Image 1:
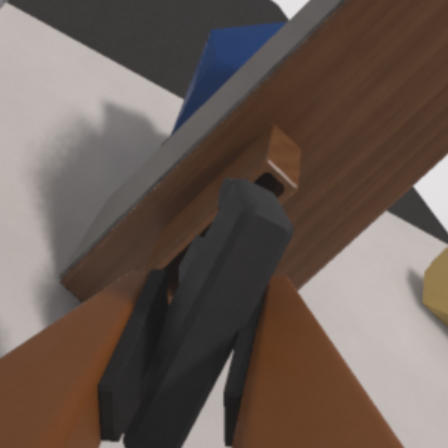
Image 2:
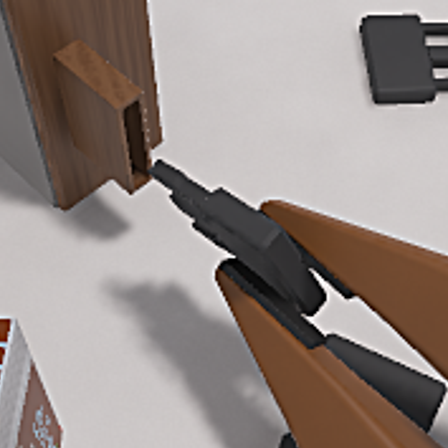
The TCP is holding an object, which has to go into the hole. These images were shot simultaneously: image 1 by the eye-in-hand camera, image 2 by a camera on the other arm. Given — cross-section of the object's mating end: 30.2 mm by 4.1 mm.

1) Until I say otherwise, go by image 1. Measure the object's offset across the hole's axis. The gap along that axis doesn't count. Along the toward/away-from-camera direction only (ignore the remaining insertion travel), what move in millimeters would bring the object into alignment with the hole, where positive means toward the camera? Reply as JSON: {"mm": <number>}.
{"mm": -4}

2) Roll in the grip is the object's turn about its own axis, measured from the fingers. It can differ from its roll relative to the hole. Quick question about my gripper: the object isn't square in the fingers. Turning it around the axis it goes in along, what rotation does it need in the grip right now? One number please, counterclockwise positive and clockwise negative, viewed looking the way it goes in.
27°

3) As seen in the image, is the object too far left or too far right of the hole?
Too far left

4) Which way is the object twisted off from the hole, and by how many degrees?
Counterclockwise, 16°

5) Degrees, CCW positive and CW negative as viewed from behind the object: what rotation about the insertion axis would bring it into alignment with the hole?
-16°

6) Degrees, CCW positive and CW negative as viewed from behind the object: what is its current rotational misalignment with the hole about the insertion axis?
16°

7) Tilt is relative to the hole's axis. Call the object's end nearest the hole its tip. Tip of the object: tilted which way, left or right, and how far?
6° to the left

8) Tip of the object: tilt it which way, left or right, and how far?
6° to the right

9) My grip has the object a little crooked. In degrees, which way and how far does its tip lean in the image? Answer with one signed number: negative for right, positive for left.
6°

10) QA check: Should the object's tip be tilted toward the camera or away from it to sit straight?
The tip should be tilted 12° toward the camera.

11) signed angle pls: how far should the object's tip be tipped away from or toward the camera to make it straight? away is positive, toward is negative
-12°

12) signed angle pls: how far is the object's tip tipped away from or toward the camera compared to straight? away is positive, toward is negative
+12°
